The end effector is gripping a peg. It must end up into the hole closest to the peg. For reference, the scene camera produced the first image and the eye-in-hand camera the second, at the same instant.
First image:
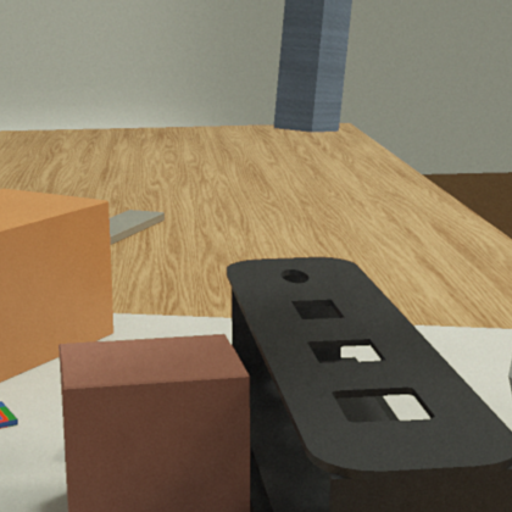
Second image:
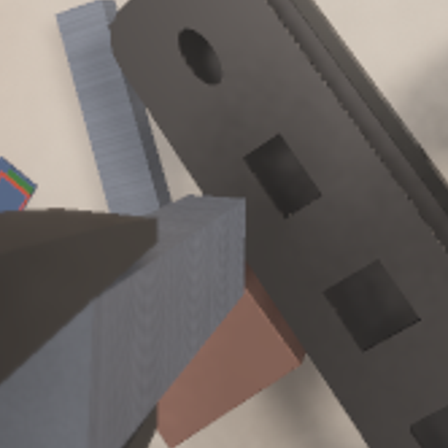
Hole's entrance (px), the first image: [317, 309]
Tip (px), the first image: [306, 129]
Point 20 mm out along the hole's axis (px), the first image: [318, 253]
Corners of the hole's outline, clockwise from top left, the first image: [290, 301], [331, 299], [345, 317], [302, 319]
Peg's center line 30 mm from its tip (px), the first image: [315, 36]
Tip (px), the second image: [215, 243]
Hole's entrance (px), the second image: [281, 176]
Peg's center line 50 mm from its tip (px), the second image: [149, 296]
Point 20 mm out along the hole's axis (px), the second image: [267, 190]
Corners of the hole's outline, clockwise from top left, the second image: [242, 157], [279, 132], [322, 195], [283, 219]
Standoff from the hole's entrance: 62.3 mm
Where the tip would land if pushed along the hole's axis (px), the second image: [272, 186]
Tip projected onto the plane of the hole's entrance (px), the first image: [304, 310]
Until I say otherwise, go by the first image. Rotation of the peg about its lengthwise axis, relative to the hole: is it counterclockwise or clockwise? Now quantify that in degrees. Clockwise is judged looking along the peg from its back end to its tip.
Clockwise, 36°
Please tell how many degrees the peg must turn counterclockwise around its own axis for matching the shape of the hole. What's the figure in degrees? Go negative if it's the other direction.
+36
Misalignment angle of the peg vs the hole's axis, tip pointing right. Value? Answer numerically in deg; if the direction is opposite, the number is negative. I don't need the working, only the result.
-5
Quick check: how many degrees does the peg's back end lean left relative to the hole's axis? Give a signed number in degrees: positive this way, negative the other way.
-5
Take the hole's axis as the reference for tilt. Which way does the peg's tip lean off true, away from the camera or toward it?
Toward
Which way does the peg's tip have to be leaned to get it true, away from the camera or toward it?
Away
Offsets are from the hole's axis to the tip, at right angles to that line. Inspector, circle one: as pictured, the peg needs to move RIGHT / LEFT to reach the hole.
Right
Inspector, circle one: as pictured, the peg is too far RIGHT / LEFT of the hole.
Left
